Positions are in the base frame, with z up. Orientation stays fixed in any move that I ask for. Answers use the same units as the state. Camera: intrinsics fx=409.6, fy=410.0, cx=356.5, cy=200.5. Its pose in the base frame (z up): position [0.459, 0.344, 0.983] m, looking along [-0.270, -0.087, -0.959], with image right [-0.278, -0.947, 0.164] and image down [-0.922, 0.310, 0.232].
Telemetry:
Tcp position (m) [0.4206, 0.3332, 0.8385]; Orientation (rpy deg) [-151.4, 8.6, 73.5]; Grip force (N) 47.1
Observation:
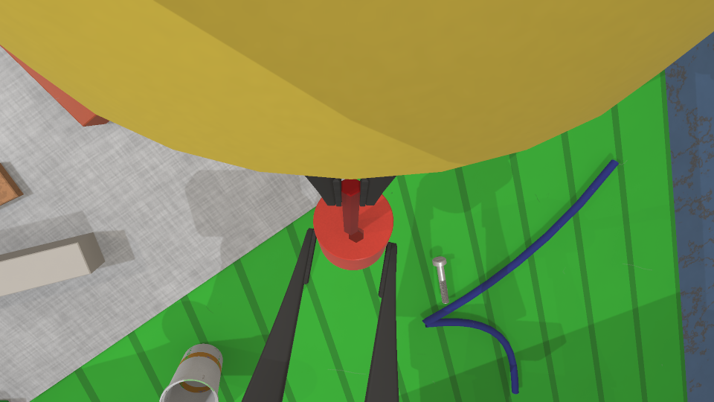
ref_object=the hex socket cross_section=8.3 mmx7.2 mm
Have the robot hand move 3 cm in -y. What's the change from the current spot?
[0.0000, -0.0300, 0.0000]
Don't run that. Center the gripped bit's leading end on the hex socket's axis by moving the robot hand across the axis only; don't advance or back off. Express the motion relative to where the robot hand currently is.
[-0.0029, -0.0016, 0.0017]
